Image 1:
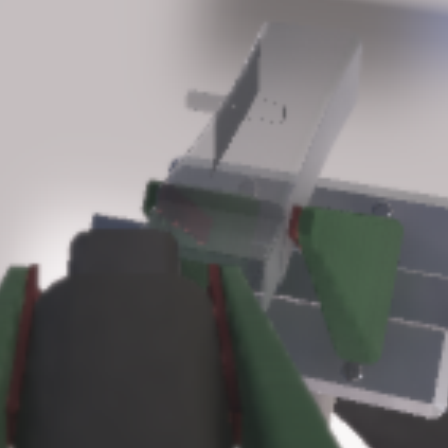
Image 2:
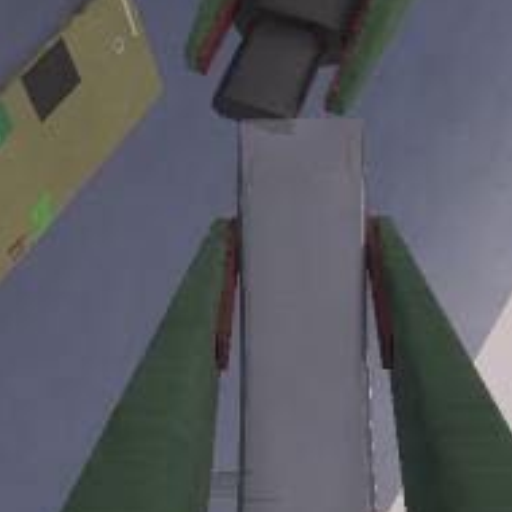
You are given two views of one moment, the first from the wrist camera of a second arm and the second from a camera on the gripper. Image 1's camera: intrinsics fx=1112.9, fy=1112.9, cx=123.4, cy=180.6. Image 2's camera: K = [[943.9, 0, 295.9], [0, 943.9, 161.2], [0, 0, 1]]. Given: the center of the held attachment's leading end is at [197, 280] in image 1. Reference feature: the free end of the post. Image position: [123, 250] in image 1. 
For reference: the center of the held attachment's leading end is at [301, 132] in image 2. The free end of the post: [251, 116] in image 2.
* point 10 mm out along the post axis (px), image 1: [123, 221]
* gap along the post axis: 5 mm
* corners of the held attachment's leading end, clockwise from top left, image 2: [238, 118], [363, 116], [360, 145], [242, 147]
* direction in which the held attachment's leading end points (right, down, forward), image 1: [-0.35, 0.49, -0.80]
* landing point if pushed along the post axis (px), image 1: [199, 297]
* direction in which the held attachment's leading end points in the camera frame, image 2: [-0.01, -0.92, 0.40]
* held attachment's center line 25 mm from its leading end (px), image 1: [239, 200]
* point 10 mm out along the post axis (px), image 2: [232, 158]
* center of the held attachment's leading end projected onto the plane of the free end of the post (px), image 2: [311, 109]

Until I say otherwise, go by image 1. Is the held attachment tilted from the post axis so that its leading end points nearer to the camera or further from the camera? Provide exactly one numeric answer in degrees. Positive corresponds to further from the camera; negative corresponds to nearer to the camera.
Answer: 7
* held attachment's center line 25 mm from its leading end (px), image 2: [303, 267]
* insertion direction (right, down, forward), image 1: [0.00, 0.40, -0.92]

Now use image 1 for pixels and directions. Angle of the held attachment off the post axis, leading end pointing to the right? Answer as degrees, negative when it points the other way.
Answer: -21

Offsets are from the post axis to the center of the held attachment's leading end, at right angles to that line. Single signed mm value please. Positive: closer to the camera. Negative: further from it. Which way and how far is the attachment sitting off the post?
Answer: -9

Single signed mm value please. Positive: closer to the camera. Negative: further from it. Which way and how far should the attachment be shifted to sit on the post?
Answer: 9

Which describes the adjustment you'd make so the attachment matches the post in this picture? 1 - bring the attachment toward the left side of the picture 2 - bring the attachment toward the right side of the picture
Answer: 1

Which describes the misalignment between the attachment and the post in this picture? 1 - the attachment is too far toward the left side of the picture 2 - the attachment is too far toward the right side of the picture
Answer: 2

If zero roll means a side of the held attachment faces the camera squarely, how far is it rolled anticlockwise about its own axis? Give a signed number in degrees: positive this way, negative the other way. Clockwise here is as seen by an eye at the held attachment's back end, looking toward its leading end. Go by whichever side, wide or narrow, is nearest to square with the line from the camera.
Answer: -21
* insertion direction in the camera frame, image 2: [0.34, -0.80, 0.50]

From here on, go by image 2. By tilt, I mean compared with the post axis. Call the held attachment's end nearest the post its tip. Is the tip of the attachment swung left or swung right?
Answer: It's swung left.
